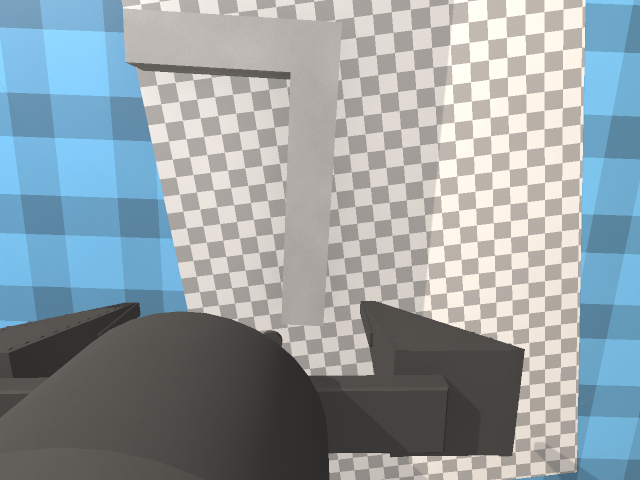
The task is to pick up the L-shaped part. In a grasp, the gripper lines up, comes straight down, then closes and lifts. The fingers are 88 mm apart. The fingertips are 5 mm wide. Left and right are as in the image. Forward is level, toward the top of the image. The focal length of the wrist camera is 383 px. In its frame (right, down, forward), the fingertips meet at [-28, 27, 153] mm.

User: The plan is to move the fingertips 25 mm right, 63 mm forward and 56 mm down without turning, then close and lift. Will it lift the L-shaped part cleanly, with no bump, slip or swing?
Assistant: No

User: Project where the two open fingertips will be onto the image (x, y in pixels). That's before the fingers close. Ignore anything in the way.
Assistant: [226, 148] and [399, 147]

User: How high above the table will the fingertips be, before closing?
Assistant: 22 mm
